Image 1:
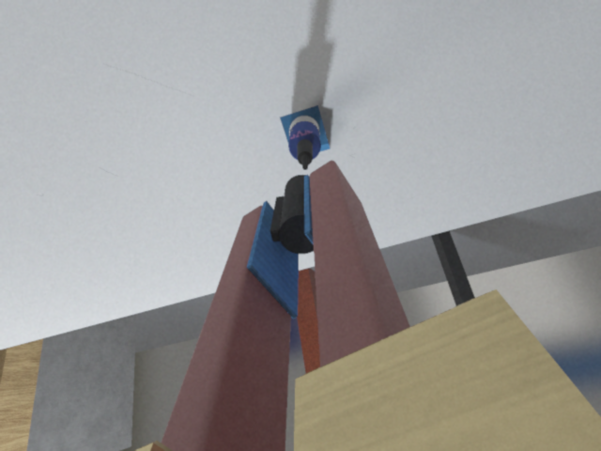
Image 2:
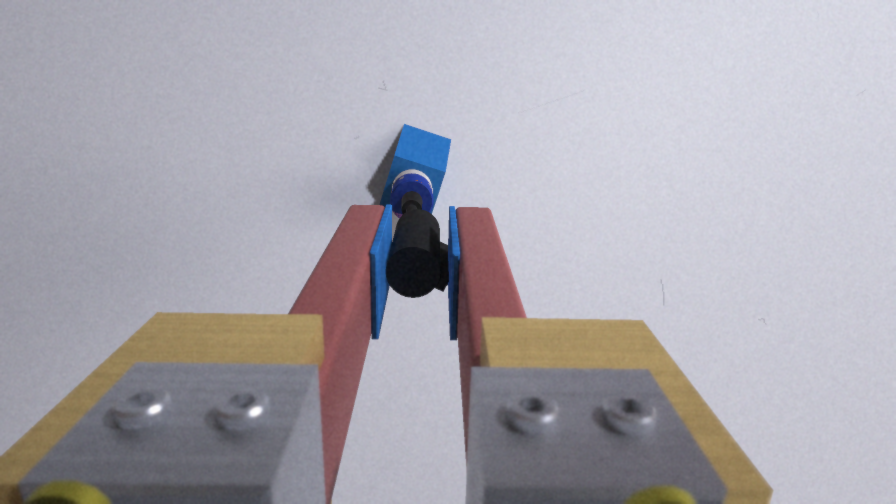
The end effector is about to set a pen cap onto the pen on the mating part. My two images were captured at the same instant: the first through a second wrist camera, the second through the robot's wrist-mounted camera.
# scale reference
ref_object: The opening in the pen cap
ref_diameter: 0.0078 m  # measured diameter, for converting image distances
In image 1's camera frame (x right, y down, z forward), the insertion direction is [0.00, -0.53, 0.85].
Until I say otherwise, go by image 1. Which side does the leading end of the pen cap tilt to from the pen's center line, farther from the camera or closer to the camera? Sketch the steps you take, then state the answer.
If it were straight, the pen cap would be seen about 26° from end-on
It's seen about 22° from end-on
Its rear end leans 26 - 22 = 4° closer to the camera, so its leading end points farther from the camera
=> Farther

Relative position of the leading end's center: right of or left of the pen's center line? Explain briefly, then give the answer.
Leading end at [301, 190], pen at [305, 167]
Gap along the axis ≈ 17.8 mm
Pushed straight on, it lands at [301, 170]
Its miss has a component of 3.6 px left
Scale that way ≈ 2.59 px/mm
Offset = 3.6 / 2.59 = 1.4 mm
=> Left

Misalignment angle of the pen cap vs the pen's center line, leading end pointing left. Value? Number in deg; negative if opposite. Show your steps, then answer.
Leading end at [301, 190]
30 mm back along its center line: [301, 233]
If it were straight, that would be at [301, 240]
The difference has a component of 0.1 px left
At about 3.81 px/mm, that's 0.1 / 3.81 = 0.0 mm
Its rear end leans asin(0.0 / 30) = 0° that way
=> 0

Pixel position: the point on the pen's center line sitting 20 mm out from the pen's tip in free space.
[305, 190]

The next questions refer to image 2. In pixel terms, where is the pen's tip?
[411, 216]

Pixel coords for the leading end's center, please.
[417, 230]

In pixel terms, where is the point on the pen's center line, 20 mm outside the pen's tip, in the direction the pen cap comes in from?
[411, 232]

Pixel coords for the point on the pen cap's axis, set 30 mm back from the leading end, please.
[413, 271]

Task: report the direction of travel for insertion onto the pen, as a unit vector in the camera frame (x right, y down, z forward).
[-0.06, -0.27, 0.96]

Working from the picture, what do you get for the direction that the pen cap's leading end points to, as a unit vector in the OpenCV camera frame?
[-0.02, -0.33, 0.94]

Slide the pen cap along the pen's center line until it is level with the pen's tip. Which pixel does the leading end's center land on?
[417, 216]
